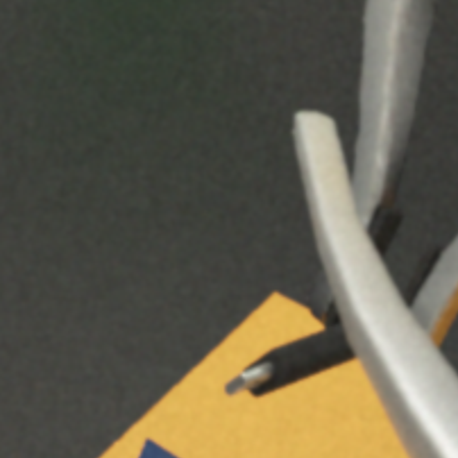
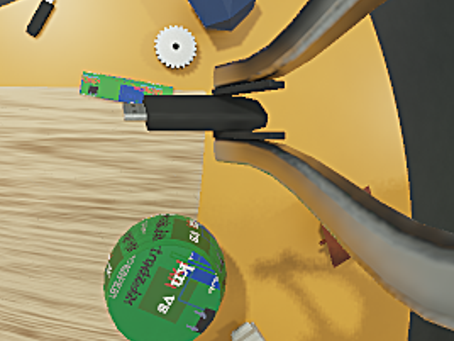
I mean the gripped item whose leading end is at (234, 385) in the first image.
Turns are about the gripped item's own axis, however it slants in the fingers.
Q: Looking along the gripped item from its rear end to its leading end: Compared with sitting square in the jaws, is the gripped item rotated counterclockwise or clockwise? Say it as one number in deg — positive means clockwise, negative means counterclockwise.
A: -32

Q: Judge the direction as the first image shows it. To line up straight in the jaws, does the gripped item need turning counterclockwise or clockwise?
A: counterclockwise

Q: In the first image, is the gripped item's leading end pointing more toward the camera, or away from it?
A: toward
